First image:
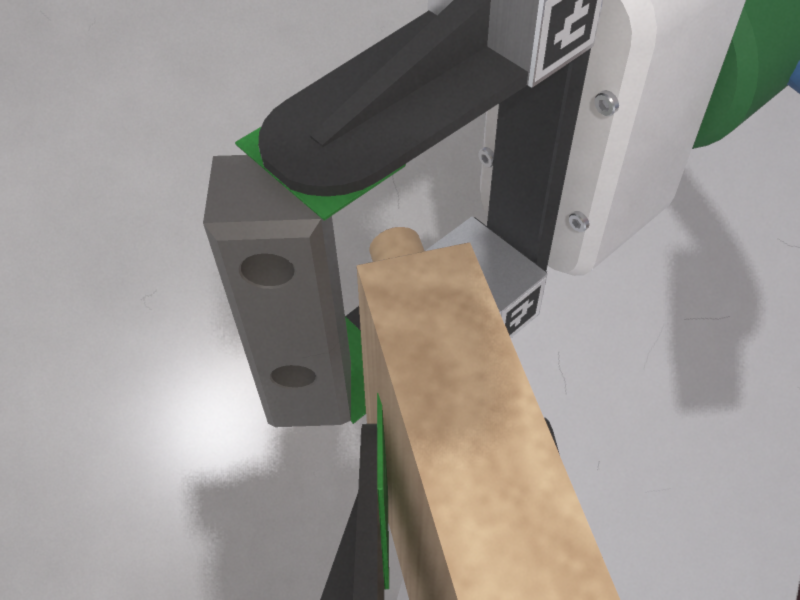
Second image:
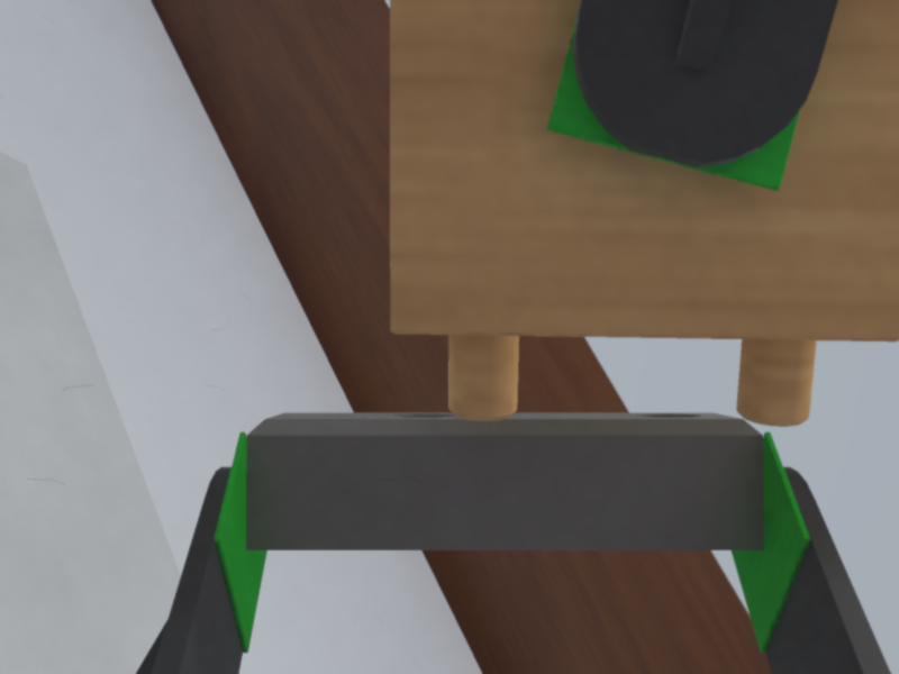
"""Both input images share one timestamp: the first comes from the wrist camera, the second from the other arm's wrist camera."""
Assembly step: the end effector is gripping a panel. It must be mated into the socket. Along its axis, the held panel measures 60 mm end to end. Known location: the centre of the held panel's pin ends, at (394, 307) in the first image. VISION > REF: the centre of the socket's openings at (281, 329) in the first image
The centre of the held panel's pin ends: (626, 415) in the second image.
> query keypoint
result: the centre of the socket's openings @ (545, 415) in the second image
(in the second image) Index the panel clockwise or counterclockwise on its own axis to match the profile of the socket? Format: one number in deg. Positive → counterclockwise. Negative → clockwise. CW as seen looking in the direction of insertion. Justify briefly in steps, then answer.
Across its leading end, its midline runs from (449, 412) to (805, 418)
Matched to the socket, that would run from (449, 413) to (803, 417)
So it's rolled about 1° clockwise
=> 1
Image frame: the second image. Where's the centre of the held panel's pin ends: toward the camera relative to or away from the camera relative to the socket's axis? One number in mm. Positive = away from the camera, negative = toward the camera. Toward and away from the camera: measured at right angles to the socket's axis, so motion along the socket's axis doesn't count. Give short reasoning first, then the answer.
The second image: leading end at (626, 415), socket at (545, 415)
The first image: leading end at (394, 307), socket at (281, 329)
Let g be the gap along the axis, d the offset away from the second image's camera, and s the offset to the right in the second image
s ≈ 9.8 mm
In the second image it looks 0.1 mm out along the axis: 1.0 g + 0.06 d = 0.1
In the first image it looks 18.0 mm across the axis (right is positive): -1.0 d - 0.03 s = 18.0
Solving: g = 1.2 mm, d = -18.3 mm
=> -18.3
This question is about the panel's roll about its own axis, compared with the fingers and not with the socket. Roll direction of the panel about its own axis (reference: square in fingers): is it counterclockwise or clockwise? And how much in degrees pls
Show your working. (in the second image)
Across its leading end, its midline runs from (449, 412) to (805, 418)
Square in the fingers, that would run from (449, 413) to (804, 417)
So it's rolled about 1° clockwise
=> Clockwise, 1°
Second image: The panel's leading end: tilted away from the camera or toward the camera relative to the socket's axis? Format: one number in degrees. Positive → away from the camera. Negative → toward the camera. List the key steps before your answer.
If it were straight, the panel would be seen about 87° from end-on
It's seen about 74° from end-on
Its back end leans 87 - 74 = 13° toward the camera, so its leading end points away from the camera
=> 13
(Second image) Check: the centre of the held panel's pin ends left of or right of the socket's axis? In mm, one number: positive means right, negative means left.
9.8
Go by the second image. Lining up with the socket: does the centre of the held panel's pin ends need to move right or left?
Left
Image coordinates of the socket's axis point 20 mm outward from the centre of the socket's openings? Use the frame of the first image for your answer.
(274, 434)
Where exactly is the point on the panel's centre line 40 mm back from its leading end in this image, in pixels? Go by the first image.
(468, 535)
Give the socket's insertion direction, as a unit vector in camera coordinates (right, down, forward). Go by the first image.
[-0.03, -0.81, 0.59]
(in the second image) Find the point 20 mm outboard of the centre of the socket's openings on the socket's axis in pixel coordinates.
(544, 265)
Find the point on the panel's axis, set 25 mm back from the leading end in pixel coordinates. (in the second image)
(638, 190)
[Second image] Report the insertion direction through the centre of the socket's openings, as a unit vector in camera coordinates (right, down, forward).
[0.00, 1.00, -0.02]
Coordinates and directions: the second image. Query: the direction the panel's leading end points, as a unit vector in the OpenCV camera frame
[-0.01, 0.98, 0.21]
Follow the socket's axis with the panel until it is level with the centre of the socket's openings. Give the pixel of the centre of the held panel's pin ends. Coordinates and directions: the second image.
(626, 425)
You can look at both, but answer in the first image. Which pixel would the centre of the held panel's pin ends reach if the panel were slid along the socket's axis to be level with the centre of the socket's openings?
(393, 301)
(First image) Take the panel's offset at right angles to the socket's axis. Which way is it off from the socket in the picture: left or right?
Right
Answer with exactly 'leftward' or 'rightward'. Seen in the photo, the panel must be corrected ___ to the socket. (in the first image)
leftward
